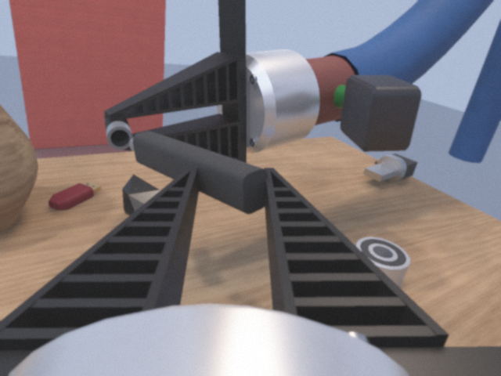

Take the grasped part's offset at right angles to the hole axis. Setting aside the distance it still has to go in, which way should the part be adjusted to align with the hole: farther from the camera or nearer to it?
Nearer
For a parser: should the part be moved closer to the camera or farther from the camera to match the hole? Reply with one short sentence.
It should be moved closer to the camera.
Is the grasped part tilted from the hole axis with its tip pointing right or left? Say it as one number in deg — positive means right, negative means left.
-22
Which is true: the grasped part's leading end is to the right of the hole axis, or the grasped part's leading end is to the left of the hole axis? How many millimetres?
5.9 mm right
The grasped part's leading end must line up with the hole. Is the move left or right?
left
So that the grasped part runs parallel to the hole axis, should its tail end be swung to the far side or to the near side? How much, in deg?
1 degree to the far side
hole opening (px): (120,138)
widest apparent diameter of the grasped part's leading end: 16 px
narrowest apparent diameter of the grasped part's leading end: 15 px
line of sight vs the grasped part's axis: 29 degrees
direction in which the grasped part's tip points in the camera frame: [-0.68, -0.28, 0.68]
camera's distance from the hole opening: 16.6 cm
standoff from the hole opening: 8.6 mm
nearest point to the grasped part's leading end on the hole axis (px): (121,144)
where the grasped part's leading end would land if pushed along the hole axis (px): (134,137)
